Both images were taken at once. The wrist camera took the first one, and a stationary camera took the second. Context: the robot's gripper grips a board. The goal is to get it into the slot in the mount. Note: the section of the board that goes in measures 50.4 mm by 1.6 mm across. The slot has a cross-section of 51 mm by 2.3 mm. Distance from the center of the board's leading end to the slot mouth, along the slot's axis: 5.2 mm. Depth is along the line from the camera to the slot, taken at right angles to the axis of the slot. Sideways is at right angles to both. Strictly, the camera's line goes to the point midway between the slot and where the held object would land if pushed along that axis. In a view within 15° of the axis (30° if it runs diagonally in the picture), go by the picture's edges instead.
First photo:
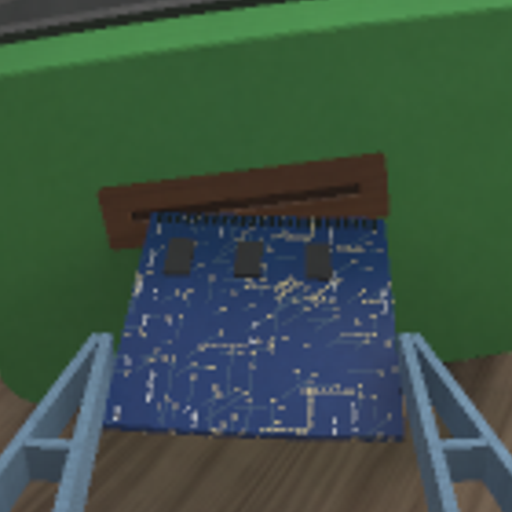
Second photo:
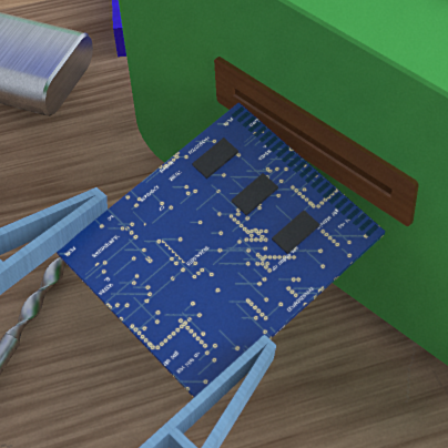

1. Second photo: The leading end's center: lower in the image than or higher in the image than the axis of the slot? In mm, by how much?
5.1 mm lower
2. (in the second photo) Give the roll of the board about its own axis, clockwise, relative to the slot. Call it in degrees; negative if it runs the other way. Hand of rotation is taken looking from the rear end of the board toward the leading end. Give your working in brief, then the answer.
Across its leading end, its midline runs from (240, 105) to (383, 230)
Matched to the slot, that would run from (242, 112) to (383, 223)
So it's rolled about 8° clockwise
Answer: +8
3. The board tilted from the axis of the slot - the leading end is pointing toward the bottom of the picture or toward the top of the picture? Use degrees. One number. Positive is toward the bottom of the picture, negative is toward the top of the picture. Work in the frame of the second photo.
-1
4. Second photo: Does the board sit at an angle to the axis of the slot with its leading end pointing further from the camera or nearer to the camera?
nearer
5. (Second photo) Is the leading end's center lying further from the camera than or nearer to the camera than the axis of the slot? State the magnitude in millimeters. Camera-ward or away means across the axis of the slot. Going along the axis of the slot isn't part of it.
1.3 mm nearer
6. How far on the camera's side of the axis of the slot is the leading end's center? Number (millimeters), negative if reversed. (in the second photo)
+1.3
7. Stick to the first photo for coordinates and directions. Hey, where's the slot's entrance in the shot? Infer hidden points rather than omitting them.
(244, 204)
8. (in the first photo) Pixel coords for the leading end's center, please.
(267, 218)
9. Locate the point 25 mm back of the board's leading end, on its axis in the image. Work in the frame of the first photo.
(262, 297)
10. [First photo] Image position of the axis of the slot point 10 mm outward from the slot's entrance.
(243, 225)
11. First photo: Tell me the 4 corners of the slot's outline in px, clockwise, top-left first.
(130, 213), (358, 185), (359, 194), (132, 222)
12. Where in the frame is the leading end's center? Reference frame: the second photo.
(309, 165)
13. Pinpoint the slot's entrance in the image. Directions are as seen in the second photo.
(308, 140)
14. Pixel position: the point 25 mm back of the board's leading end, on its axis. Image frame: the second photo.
(234, 231)
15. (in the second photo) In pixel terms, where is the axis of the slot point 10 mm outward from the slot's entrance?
(280, 162)
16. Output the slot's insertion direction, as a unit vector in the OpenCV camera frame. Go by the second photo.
[0.68, -0.57, 0.47]
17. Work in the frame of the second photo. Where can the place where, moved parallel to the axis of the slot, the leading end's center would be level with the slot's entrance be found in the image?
(323, 154)
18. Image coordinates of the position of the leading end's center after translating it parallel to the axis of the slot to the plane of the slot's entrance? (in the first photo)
(267, 207)
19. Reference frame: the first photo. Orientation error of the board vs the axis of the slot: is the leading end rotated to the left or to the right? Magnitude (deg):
3 deg right
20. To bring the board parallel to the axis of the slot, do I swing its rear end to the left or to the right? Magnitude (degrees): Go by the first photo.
3 deg right
